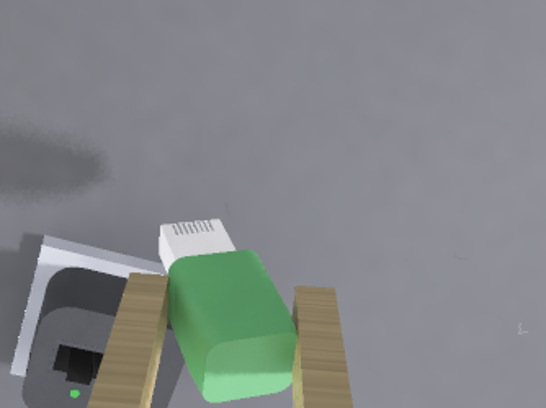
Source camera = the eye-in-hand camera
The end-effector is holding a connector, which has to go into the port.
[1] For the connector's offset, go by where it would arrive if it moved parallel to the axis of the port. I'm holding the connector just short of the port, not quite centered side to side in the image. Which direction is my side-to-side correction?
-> Leftward.
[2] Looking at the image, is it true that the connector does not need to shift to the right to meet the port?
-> Yes
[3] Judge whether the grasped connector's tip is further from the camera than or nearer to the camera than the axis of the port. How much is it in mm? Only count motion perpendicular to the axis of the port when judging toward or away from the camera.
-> 33.7 mm nearer
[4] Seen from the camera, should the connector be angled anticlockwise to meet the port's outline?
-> No
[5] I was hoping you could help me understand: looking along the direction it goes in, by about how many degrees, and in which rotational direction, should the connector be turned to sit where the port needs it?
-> 15° clockwise
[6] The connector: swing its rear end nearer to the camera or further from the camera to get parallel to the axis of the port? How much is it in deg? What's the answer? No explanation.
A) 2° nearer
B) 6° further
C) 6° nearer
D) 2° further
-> C
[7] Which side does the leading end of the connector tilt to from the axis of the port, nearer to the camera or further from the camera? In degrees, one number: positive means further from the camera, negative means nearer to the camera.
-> -6
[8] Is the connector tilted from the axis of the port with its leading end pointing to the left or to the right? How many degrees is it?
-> 13° left
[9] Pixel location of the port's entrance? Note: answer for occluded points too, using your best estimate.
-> (83, 362)
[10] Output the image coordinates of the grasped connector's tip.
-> (188, 235)
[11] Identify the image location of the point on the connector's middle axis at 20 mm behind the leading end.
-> (219, 300)
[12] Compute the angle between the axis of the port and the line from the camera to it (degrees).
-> 38
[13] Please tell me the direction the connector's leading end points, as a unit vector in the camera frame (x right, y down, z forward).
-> [-0.30, -0.61, 0.73]
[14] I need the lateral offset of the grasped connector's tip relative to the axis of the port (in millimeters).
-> 39.5
